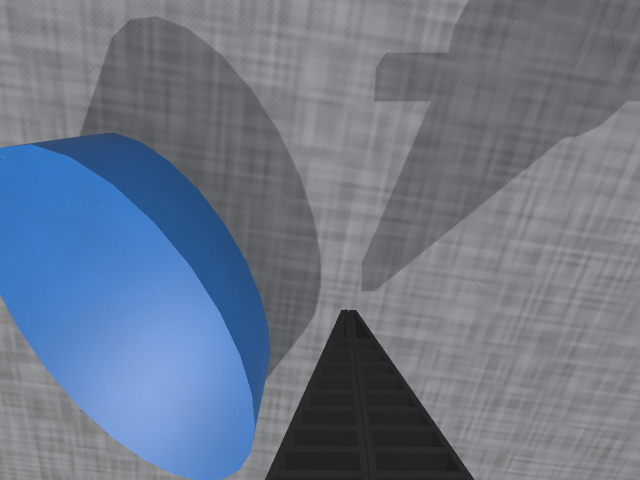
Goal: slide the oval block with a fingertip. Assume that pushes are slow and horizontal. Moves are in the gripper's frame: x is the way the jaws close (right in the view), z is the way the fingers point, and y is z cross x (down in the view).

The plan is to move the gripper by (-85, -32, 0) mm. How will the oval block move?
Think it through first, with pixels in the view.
The push goes from (348, 324) to (118, 247).
In the view, it goes mostly left.
The center of mass is at (157, 309). Projected to the push's height, it's at (162, 303).
The push's line passes above the center of mass.
Pushing left, above the center of mass, turns it counterclockwise.
Answer: It slides, and turns counterclockwise by about 25° (seen from above).
